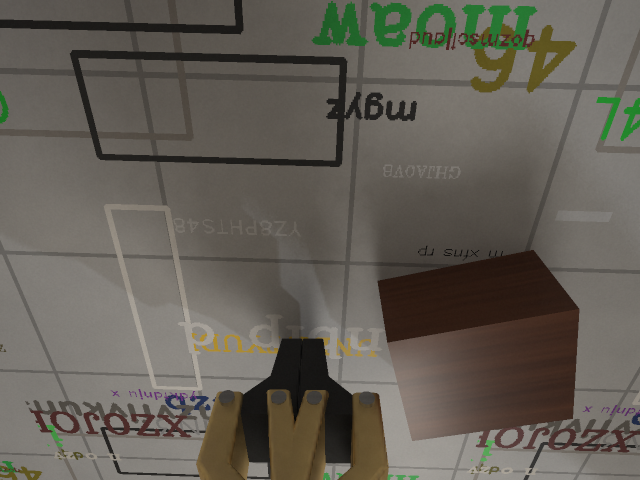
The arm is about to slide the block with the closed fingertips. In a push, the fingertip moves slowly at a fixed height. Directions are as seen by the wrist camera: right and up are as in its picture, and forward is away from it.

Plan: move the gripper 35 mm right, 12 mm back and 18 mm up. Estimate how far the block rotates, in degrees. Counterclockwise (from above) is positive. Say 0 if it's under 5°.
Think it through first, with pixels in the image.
The push goes from [303, 362] to [406, 317].
In the image, it goes mostly right.
The center of mass is at [471, 347]. Projected to the push's height, it's at [466, 335].
The push's line passes above the center of mass.
Pushing right, above the center of mass, turns it clockwise.
Answer: -19

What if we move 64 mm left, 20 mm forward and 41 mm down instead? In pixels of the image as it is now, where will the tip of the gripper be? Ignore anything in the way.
[147, 448]

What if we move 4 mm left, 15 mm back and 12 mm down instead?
[290, 413]

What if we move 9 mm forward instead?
[304, 355]
